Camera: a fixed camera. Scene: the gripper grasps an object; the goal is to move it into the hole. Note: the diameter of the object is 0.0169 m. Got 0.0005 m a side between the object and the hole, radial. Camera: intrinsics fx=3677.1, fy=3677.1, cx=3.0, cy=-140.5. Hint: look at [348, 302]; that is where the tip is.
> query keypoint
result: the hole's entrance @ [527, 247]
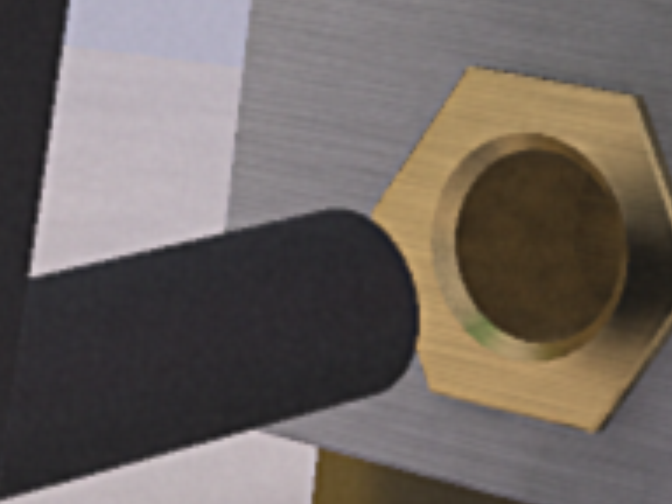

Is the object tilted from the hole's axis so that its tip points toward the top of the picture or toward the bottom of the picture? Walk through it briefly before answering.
Tip at [348, 302]
30 mm back along its center line: [100, 366]
If it were straight, that would be at [139, 324]
The difference has a component of 37.9 px toward the bottom of the picture
At about 12.25 px/mm, that's 37.9 / 12.25 = 3.1 mm
Its tail end leans asin(3.1 / 30) = 6° that way, so its tip points toward the top of the picture
=> up
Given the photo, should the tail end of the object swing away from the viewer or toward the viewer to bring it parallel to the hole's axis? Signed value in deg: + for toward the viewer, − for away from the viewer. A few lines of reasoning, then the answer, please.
Tip at [348, 302]
30 mm back along its center line: [100, 366]
If it were straight, that would be at [139, 324]
The difference has a component of 47.1 px away from the viewer
At about 9.51 px/mm, that's 47.1 / 9.51 = 5.0 mm
Its tail end leans asin(5.0 / 30) = 10° that way, so its tip points toward the viewer
=> 10
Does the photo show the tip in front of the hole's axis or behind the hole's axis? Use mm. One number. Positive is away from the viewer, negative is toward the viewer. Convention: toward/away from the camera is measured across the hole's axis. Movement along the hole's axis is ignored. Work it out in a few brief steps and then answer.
Tip at [348, 302], hole at [527, 247]
Gap along the axis ≈ 22.5 mm
Pushed straight in, it lands at [487, 288]
Its miss has a component of 44.9 px away from the viewer
Scale that way ≈ 9.19 px/mm
Offset = 44.9 / 9.19 = 4.9 mm
=> 4.9
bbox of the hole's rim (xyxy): [445, 149, 612, 344]
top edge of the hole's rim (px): [516, 150]
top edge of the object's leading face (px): [331, 208]
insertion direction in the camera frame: [0.64, 0.03, 0.77]
